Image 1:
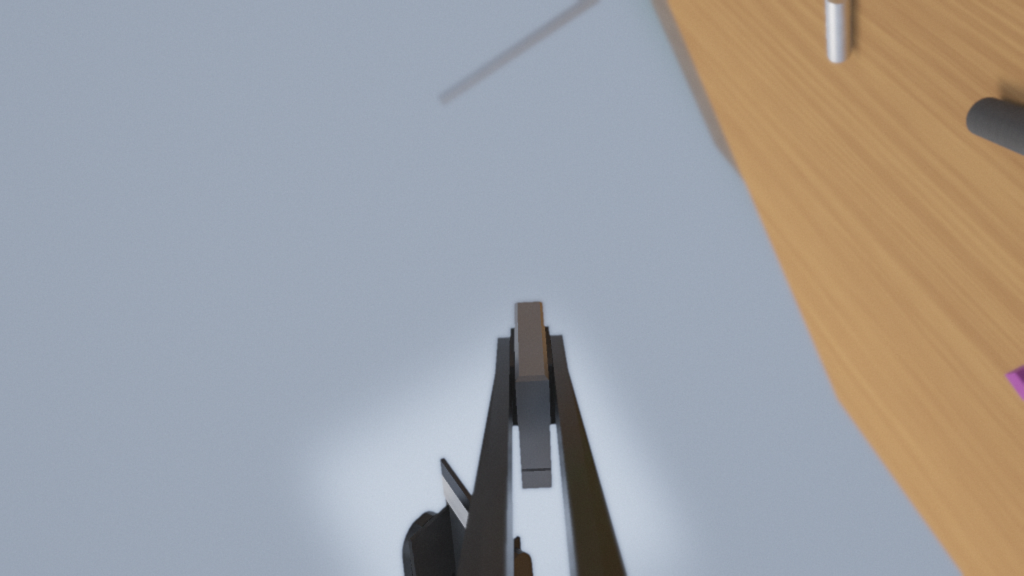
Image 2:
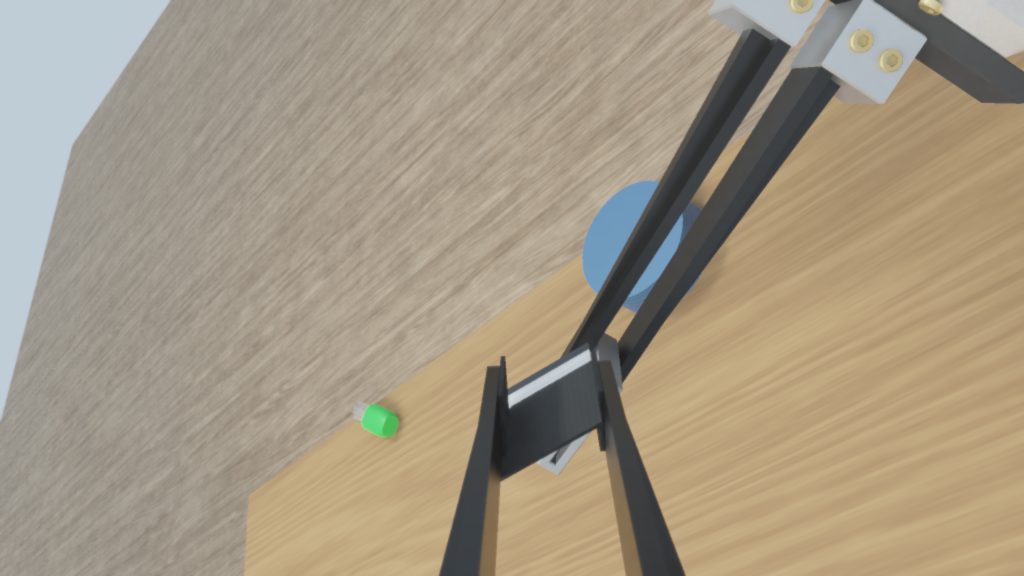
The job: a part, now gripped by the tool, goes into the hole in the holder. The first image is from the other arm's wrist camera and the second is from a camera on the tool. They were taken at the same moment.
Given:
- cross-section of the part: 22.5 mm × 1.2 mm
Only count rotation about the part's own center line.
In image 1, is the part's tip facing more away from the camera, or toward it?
Toward

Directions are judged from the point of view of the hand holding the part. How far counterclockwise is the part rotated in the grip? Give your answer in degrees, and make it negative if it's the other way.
29
